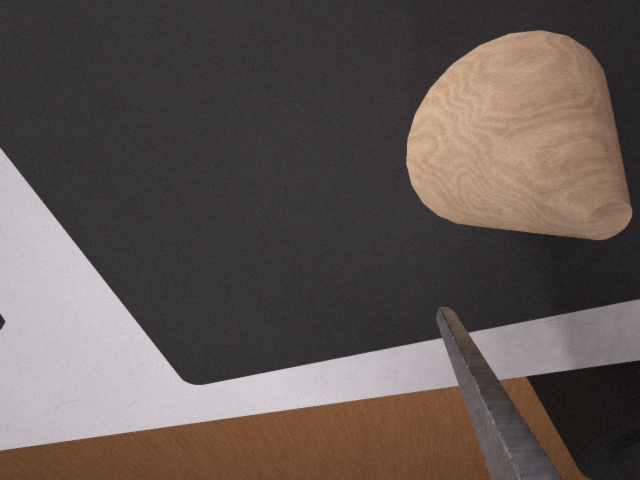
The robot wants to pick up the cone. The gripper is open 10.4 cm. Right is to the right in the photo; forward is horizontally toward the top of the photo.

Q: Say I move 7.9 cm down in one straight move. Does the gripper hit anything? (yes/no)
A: yes

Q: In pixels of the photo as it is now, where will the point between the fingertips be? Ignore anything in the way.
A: [260, 179]

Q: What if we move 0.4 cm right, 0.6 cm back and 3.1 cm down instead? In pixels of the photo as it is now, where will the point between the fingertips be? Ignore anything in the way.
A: [255, 257]

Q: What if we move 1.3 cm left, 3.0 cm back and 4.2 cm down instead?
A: [222, 291]

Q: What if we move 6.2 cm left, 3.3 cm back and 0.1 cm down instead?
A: [25, 398]

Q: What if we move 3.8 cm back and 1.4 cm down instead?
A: [248, 366]

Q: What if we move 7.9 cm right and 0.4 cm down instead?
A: [539, 299]

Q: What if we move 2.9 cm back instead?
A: [237, 388]

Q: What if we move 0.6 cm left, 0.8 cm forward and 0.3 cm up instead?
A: [186, 300]

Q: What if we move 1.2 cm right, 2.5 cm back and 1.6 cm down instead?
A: [282, 334]
